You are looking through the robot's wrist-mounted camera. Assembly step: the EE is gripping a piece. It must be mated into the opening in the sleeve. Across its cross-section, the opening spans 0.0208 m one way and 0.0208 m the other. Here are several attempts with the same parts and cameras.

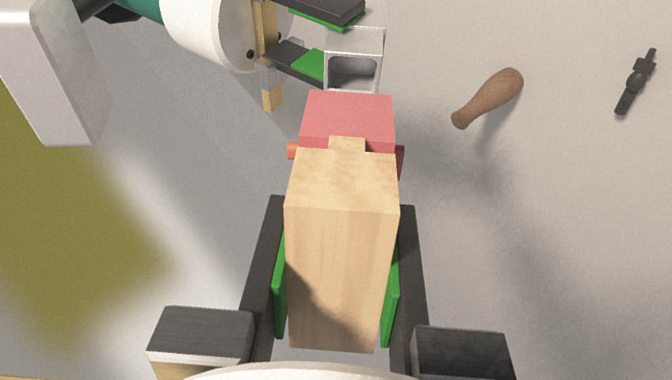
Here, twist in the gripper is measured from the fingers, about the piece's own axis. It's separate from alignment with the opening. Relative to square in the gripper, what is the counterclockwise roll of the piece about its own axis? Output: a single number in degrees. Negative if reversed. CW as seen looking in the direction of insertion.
0
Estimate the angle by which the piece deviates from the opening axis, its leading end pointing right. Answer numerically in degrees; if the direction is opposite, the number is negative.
-1
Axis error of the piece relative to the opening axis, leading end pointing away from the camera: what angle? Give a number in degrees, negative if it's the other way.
10

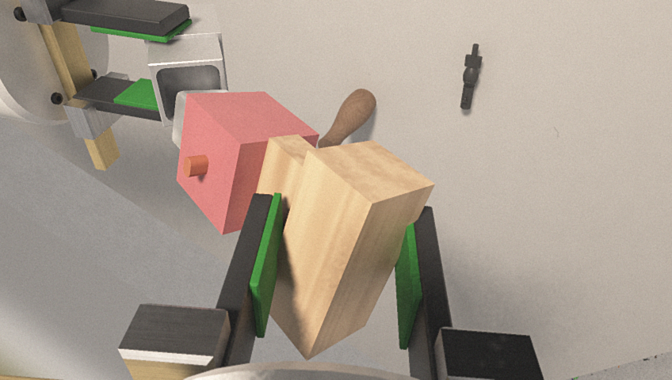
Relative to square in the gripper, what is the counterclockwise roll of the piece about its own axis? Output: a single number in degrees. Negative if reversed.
-19
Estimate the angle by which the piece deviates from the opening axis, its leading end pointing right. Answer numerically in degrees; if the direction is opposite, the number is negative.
-24
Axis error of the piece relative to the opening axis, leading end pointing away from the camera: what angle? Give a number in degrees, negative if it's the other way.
-1

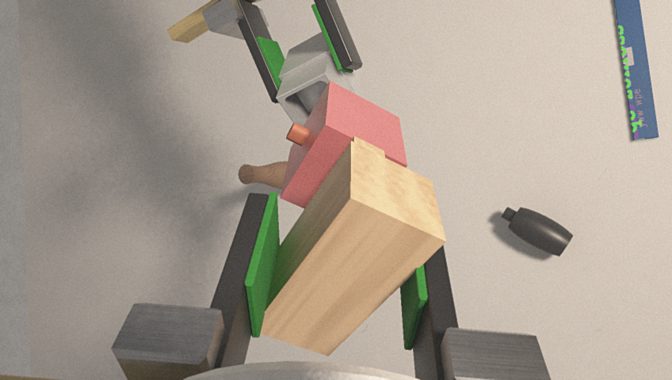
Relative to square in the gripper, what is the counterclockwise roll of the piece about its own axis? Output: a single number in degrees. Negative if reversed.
-26
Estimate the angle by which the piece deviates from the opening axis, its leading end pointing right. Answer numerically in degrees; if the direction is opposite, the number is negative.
-2
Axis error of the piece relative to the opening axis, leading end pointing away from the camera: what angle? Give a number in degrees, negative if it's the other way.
1

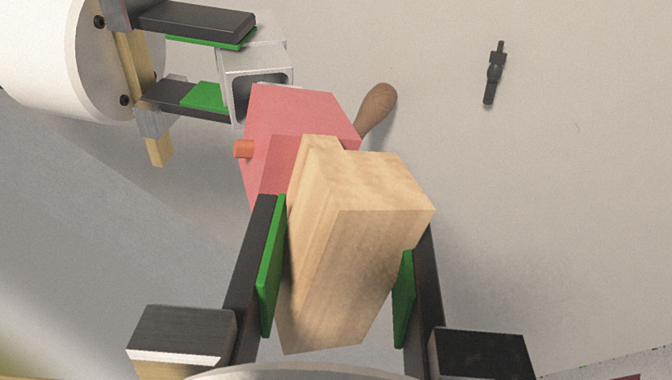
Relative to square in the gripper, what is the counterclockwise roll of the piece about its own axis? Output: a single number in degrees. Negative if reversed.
-14
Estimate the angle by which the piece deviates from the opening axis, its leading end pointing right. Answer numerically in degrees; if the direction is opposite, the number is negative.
-2
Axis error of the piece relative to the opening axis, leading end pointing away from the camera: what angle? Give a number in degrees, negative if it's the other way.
1

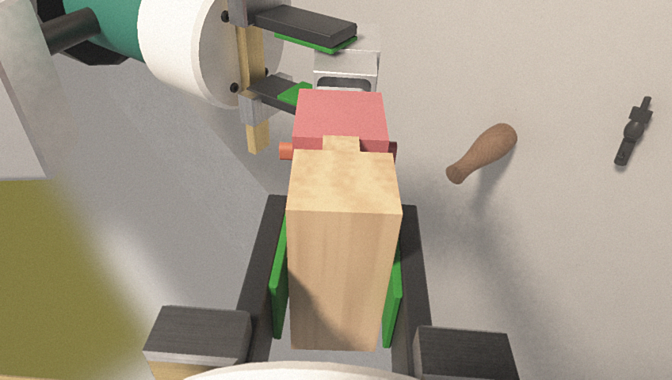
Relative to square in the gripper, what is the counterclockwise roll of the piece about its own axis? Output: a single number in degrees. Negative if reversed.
0
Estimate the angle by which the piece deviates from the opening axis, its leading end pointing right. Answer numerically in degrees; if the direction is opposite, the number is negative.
-3

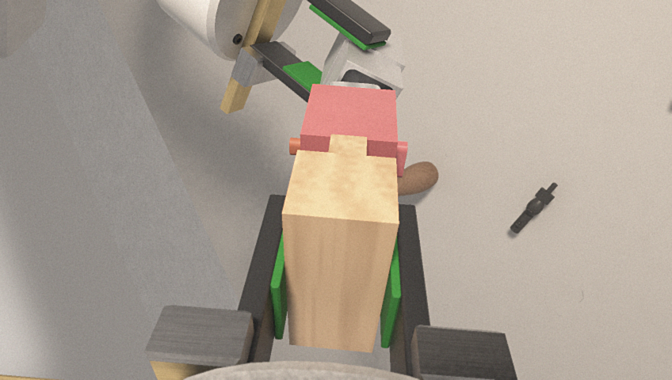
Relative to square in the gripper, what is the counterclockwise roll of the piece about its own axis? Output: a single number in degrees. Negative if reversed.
0
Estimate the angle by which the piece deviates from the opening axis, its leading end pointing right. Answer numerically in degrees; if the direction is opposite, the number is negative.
1
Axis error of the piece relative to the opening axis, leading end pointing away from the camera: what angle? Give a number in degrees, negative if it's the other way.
-3

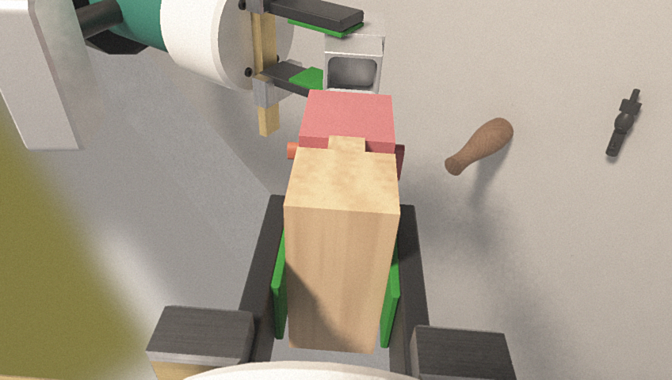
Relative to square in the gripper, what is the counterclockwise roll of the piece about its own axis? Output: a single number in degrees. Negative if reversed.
0
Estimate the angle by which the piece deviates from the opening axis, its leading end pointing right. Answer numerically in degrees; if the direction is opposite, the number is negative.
0
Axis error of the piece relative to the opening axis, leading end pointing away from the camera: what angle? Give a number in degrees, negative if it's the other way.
0

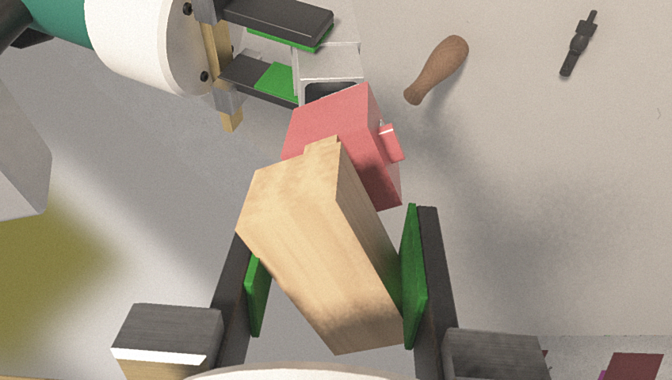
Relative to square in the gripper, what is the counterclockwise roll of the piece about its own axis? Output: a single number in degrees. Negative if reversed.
27
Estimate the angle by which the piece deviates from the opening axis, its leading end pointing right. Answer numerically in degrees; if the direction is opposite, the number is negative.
8
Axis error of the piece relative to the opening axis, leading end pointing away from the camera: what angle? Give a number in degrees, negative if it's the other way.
17
